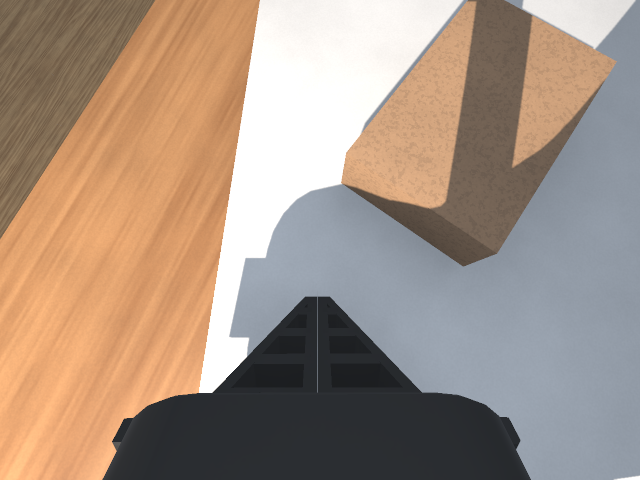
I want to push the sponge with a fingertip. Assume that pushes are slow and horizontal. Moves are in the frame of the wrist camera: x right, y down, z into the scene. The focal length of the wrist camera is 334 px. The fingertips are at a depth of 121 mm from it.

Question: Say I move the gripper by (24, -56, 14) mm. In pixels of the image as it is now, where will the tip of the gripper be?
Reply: (377, 161)

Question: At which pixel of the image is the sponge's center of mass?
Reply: (471, 125)

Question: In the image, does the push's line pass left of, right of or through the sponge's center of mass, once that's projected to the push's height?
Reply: Left of it

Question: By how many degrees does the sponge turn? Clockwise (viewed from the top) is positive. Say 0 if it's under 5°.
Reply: 11
